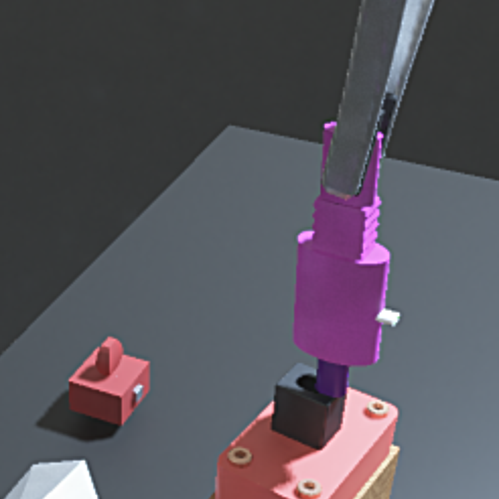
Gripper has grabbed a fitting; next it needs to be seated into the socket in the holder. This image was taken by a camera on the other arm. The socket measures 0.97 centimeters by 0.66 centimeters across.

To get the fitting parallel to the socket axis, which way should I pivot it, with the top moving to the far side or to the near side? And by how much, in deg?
1° to the far side

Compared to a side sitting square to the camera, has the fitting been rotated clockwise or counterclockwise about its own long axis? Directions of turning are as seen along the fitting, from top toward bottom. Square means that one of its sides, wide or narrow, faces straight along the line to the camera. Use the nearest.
clockwise

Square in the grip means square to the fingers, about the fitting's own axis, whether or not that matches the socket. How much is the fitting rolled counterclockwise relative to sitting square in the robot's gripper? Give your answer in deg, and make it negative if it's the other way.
-3

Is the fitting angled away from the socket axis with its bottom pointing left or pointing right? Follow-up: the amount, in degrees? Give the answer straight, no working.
3° right

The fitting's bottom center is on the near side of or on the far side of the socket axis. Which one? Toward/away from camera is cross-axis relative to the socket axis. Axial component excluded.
near side

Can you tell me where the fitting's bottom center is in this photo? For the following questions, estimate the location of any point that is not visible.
(331, 389)

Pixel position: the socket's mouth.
(312, 383)

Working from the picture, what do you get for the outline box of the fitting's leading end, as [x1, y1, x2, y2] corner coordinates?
[316, 382, 346, 397]

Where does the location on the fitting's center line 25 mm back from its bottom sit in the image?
(337, 314)

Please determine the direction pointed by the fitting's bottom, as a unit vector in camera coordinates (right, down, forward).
[0.02, 0.78, 0.63]

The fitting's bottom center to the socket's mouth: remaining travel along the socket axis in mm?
0 mm

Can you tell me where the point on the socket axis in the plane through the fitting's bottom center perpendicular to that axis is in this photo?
(312, 382)

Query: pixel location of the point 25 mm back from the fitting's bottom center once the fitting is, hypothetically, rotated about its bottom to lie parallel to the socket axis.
(342, 313)

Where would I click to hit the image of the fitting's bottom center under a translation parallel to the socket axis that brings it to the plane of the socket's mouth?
(331, 390)
